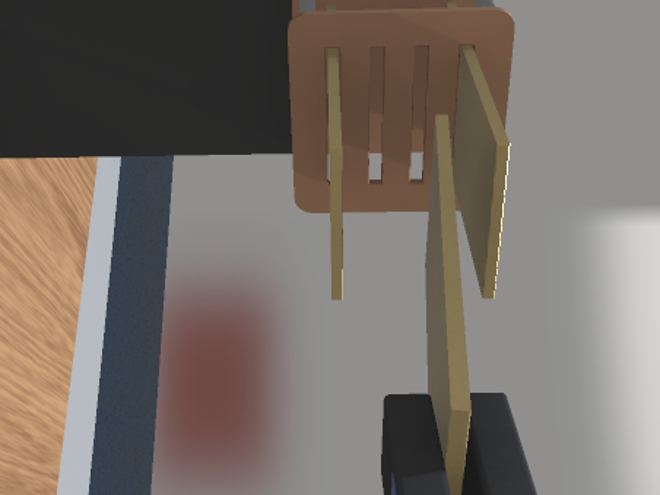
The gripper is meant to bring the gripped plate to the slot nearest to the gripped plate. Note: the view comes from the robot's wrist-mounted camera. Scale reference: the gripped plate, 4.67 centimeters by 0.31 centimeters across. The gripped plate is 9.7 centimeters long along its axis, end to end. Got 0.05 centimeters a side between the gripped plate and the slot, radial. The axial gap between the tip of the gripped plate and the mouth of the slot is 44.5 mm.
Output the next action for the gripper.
Tilt the gripped plate's tail end 5 deg right, pivoting on its tip. Shift the gripped plate 1 mm away from the camera. Then slide it straight in.
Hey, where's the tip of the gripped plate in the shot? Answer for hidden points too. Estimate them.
(436, 192)
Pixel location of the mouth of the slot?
(419, 118)
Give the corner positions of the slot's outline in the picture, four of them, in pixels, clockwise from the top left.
(415, 46), (429, 46), (422, 183), (410, 183)
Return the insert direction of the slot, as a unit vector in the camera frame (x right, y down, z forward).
[0.03, -0.50, 0.87]
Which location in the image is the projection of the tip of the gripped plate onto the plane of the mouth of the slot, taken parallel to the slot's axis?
(419, 114)
